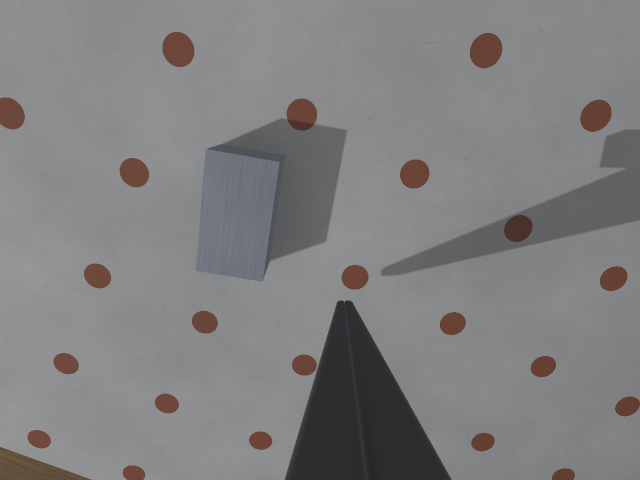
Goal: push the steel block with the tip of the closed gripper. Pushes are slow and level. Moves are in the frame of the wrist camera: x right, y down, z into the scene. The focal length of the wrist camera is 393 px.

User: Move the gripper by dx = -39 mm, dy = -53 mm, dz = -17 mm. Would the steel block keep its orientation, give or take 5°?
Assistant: No
